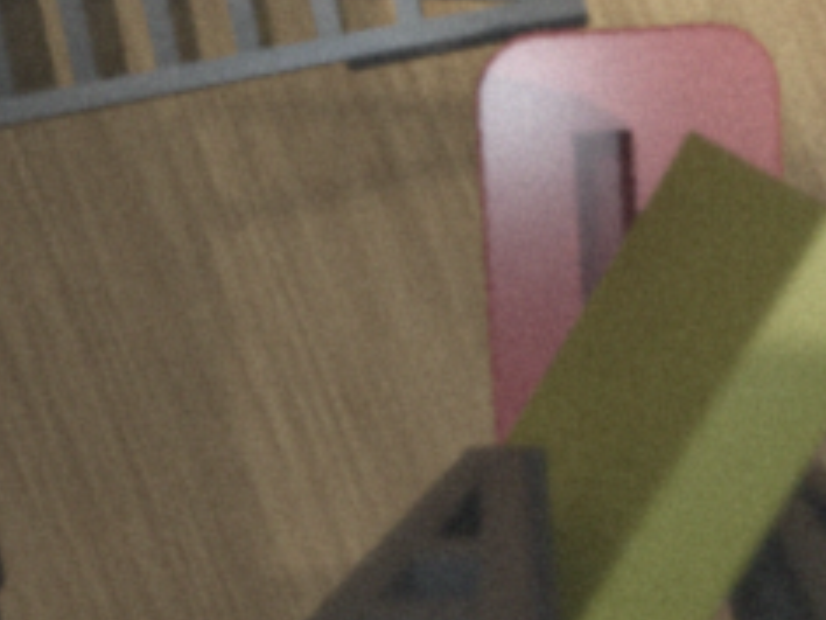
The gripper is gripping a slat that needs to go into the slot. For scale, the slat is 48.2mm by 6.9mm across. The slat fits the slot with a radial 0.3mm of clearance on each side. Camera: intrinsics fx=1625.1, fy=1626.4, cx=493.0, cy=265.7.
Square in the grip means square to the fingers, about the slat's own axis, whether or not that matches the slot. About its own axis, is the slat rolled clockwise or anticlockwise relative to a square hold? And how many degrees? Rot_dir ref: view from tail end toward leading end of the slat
clockwise, 30.8 degrees
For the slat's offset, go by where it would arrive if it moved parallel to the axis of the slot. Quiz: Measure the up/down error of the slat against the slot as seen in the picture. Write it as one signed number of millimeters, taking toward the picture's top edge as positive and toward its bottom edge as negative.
+2.6 mm
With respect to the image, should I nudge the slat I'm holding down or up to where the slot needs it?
down
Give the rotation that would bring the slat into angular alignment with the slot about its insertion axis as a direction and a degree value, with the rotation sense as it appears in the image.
anticlockwise 33.5 deg
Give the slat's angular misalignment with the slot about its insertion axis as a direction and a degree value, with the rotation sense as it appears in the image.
clockwise 33.5 deg
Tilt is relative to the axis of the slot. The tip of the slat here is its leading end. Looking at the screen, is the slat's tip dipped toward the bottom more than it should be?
No
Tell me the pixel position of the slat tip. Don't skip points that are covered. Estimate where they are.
(602, 337)
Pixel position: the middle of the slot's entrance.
(613, 331)
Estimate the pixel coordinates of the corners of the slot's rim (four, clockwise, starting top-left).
(572, 132), (633, 128), (654, 524), (594, 528)
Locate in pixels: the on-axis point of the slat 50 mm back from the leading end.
(638, 459)
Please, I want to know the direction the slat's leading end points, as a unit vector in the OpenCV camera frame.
[0.01, -0.15, 0.99]
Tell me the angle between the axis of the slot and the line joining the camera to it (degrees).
9.3 degrees
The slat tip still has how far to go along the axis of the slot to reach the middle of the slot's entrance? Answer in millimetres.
Hard to tell from nearly end-on: about 17 to 38 mm. A look from the side would help.
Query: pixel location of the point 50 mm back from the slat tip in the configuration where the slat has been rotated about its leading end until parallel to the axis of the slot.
(640, 435)
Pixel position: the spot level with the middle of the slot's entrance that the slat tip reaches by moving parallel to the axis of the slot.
(592, 310)
